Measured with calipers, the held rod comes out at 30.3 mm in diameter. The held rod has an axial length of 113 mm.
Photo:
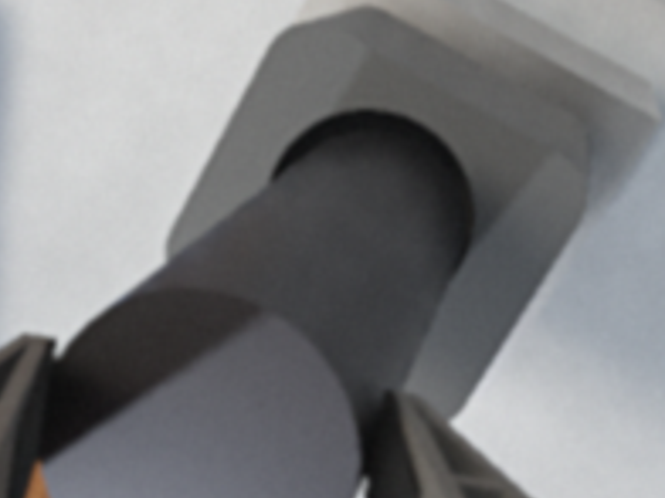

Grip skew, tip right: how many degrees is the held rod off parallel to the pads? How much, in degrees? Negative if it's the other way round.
13.7
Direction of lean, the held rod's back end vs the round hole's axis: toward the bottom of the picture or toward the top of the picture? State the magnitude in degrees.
down, 0.2°
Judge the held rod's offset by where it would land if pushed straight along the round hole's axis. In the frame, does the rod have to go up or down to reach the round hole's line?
It has to go up in the frame.
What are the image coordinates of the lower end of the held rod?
x=371, y=223
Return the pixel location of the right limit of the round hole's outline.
x=474, y=218
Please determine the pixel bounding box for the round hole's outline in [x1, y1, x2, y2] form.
[265, 109, 473, 315]
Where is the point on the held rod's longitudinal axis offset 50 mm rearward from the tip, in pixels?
x=316, y=293
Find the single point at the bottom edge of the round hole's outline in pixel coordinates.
x=365, y=316
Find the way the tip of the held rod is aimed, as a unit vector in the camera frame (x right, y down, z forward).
[0.25, -0.19, 0.95]
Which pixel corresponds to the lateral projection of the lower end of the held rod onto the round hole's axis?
x=367, y=214
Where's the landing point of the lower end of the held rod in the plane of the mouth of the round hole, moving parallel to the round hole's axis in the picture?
x=371, y=223
